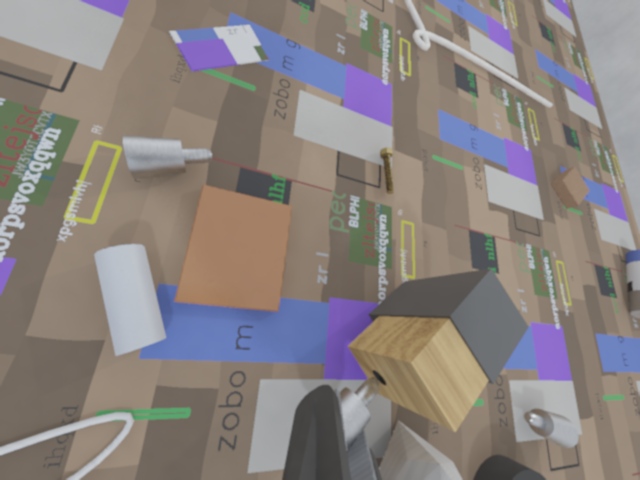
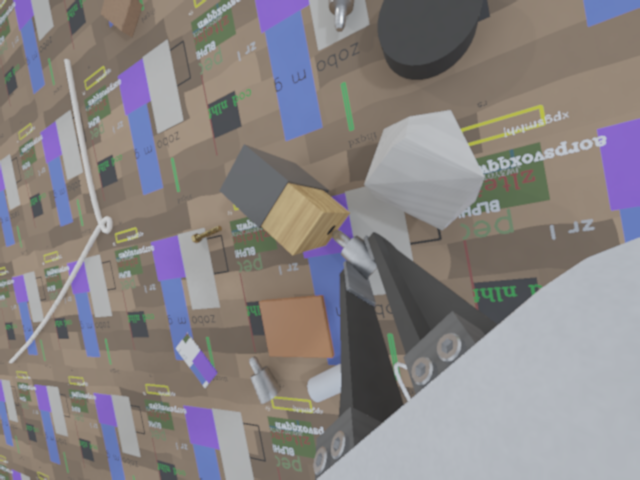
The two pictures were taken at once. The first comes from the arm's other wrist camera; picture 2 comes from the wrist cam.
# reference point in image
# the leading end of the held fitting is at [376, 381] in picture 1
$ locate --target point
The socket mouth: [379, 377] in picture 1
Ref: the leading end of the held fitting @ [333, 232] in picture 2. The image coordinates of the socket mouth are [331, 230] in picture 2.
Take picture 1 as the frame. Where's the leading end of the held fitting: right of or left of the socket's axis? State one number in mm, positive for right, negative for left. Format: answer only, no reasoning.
+0.1

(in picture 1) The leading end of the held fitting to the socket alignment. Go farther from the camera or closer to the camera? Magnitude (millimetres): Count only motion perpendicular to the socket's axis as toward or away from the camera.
0.1 mm farther
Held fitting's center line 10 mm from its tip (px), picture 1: [361, 398]
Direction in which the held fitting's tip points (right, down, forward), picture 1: [0.75, -0.49, 0.45]
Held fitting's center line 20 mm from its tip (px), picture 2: [359, 253]
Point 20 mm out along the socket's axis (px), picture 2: [355, 251]
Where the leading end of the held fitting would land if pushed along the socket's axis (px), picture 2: [331, 230]
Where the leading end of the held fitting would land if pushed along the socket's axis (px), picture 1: [379, 377]
